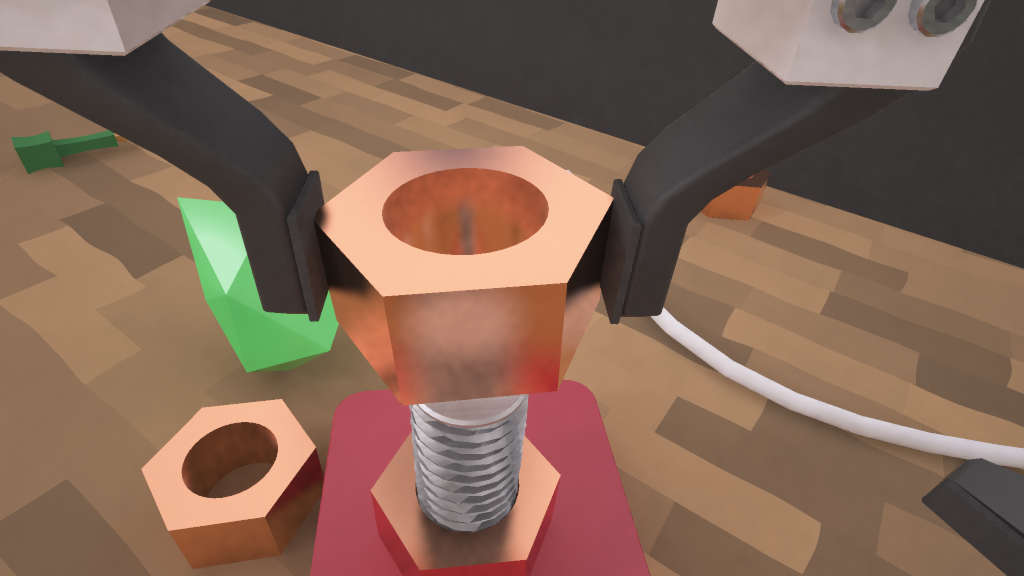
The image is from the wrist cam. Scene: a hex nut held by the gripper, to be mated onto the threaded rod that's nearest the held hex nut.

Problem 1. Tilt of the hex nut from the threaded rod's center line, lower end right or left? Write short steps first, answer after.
Lower end at (471, 311)
20 mm back along its center line: (466, 209)
If it were straight, that would be at (473, 208)
The difference has a component of 7.0 px left
At about 6.84 px/mm, that's 7.0 / 6.84 = 1.0 mm
Its top leans asin(1.0 / 20) = 3° that way, so its lower end points right
Answer: Right

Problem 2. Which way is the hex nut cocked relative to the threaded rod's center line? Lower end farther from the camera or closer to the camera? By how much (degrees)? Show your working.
If it were straight, the hex nut would be seen about 49° from end-on
It's seen about 49° from end-on
Its top leans 49 - 49 = 0°
Answer: 0 deg

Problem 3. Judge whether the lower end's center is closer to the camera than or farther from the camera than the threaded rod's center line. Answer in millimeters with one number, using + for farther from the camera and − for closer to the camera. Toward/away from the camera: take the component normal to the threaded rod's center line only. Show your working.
Lower end at (471, 311), threaded rod at (469, 374)
Gap along the axis ≈ 18.1 mm
Pushed straight on, it lands at (470, 383)
Its miss has a component of 8.6 px closer to the camera
Scale that way ≈ 3.93 px/mm
Offset = 8.6 / 3.93 = 2.2 mm
Answer: -2.2

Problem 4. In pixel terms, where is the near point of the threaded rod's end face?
(468, 420)

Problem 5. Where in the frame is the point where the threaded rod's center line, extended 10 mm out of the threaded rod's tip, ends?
(470, 337)

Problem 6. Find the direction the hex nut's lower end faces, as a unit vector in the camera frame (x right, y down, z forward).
[-0.01, 0.77, 0.64]

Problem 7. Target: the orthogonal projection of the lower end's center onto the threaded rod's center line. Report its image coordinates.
(470, 303)

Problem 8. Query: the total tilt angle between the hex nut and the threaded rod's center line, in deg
3
